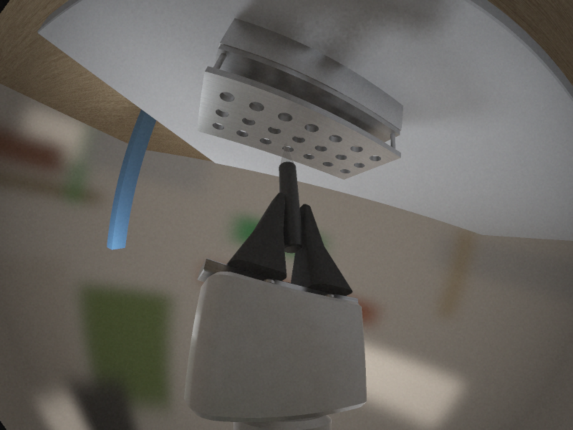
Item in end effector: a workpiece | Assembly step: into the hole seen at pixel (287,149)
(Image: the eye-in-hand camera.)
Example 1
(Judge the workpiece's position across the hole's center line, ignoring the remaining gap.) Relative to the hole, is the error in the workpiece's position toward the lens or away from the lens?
Toward the lens
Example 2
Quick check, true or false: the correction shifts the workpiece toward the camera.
False
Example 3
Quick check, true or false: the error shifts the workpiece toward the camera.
True
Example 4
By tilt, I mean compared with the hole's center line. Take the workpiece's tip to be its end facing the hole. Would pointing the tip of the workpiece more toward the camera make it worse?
No
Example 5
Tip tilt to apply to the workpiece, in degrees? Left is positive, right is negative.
-10°
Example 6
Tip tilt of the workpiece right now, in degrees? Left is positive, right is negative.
+10°
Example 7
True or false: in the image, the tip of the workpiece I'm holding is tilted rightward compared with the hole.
False
